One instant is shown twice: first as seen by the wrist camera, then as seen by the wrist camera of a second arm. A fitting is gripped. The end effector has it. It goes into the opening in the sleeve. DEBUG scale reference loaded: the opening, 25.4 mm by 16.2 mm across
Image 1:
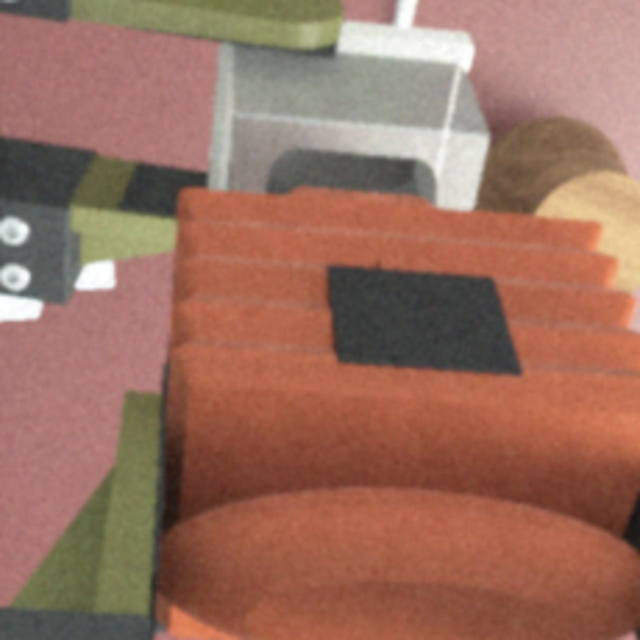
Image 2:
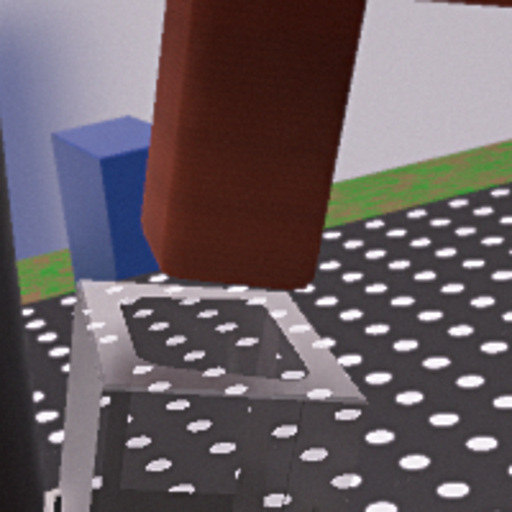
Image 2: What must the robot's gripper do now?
It's lined up and straight, so slide it straight in.
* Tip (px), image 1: (353, 237)
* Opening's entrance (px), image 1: (348, 209)
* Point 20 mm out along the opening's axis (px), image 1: (361, 287)
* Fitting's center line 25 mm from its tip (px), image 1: (370, 344)
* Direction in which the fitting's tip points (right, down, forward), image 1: [-0.02, -0.66, 0.75]
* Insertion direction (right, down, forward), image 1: [-0.02, -0.66, 0.75]
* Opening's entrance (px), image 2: (207, 332)
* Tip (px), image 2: (218, 255)
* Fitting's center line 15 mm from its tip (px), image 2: (243, 87)
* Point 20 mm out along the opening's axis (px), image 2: (238, 119)
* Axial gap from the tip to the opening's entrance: 8 mm
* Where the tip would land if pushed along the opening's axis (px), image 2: (207, 332)
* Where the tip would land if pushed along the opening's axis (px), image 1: (348, 209)
